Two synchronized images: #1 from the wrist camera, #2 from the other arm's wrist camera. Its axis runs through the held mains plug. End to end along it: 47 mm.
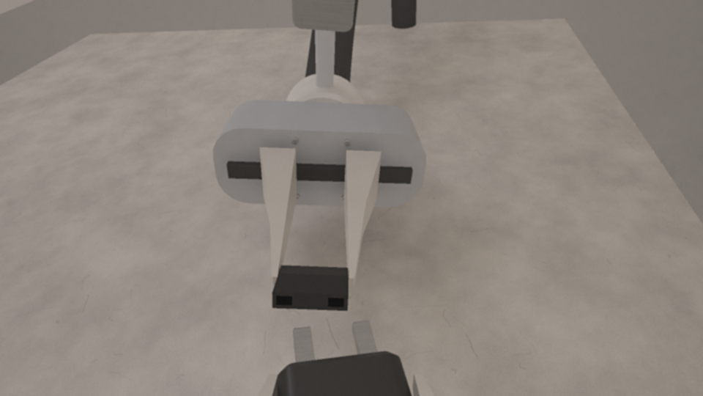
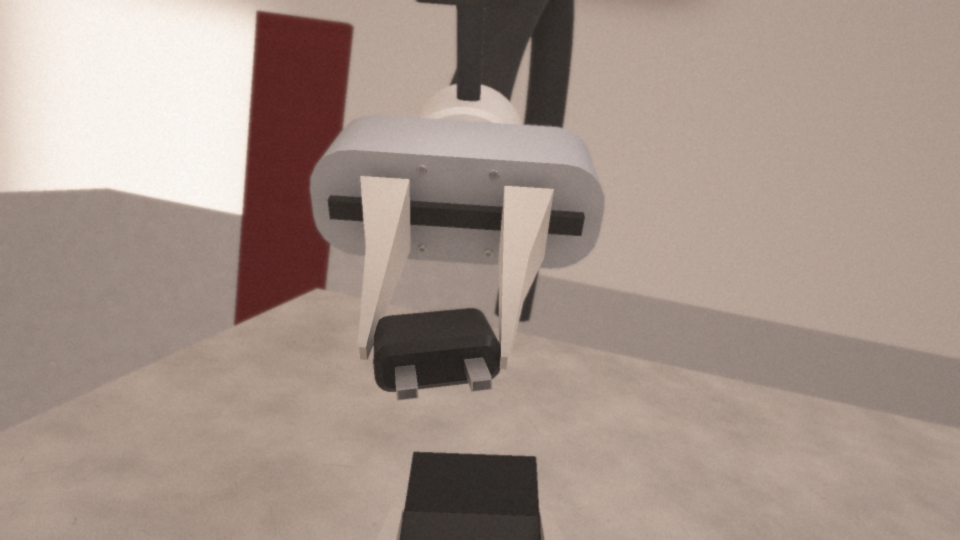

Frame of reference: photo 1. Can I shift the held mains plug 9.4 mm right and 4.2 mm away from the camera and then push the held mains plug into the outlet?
Not yet. That move goes the wrong way. Tilt the held mains plug's tail end 13.0 degrees left and 20.1 degrees towards the camera, pivoting on its tip. Move the held mains plug 9.4 mm left and 4.2 mm away from the camera. Then push it straight in.
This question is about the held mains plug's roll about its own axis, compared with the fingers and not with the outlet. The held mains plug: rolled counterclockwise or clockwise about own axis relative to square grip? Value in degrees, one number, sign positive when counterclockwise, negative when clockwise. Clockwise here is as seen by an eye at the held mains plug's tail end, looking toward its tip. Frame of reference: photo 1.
-5.9
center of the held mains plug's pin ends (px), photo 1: (331, 326)
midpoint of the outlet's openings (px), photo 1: (310, 301)
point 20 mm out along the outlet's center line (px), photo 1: (305, 331)
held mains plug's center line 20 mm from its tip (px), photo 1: (340, 379)
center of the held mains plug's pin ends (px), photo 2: (445, 389)
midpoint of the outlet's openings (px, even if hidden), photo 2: (474, 462)
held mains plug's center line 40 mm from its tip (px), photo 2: (432, 337)
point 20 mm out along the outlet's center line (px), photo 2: (477, 403)
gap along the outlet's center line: 21.7 mm
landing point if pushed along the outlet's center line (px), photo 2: (437, 453)
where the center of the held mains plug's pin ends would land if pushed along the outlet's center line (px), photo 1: (333, 295)
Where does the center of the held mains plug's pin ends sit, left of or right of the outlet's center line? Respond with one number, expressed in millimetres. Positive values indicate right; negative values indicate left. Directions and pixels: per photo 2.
-9.8
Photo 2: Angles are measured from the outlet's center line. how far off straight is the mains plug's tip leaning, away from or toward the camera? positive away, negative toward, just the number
-21.5°
